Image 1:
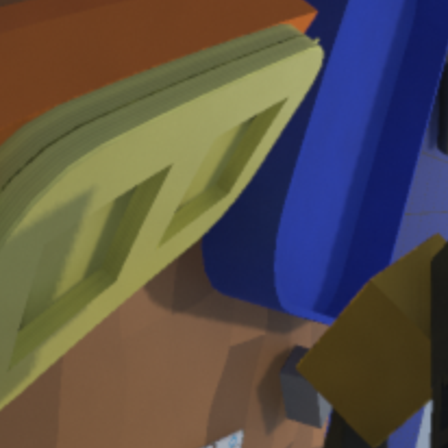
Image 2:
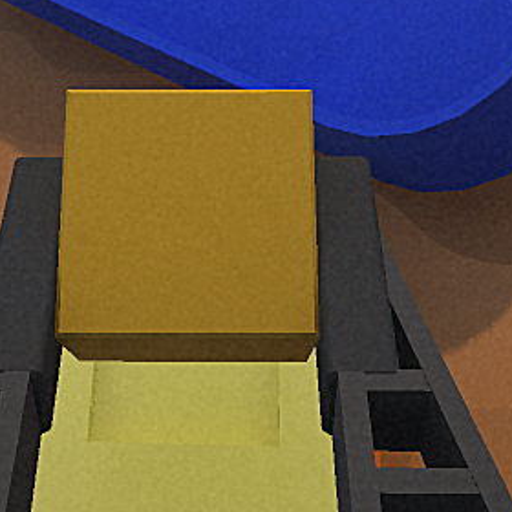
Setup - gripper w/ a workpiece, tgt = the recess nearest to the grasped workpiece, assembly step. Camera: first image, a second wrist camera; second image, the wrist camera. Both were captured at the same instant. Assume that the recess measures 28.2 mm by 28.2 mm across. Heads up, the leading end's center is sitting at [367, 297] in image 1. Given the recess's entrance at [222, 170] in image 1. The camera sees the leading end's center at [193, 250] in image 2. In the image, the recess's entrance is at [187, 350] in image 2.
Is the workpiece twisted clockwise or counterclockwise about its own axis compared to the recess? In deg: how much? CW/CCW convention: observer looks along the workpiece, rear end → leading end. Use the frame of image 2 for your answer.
1 degree counterclockwise
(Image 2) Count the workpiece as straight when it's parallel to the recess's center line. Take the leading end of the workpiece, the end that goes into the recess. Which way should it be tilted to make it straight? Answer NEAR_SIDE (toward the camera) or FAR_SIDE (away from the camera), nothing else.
NEAR_SIDE
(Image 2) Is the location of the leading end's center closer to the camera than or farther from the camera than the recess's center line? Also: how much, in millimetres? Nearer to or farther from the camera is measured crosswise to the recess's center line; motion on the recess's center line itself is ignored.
0 mm
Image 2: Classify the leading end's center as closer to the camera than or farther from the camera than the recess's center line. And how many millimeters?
0 mm
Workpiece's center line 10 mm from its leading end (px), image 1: [403, 335]
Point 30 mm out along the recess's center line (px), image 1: [344, 269]
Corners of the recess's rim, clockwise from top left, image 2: [102, 262], [279, 265], [280, 446], [87, 441]
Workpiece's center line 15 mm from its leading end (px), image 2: [189, 222]
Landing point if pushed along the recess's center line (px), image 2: [200, 350]
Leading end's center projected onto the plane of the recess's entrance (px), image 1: [218, 177]
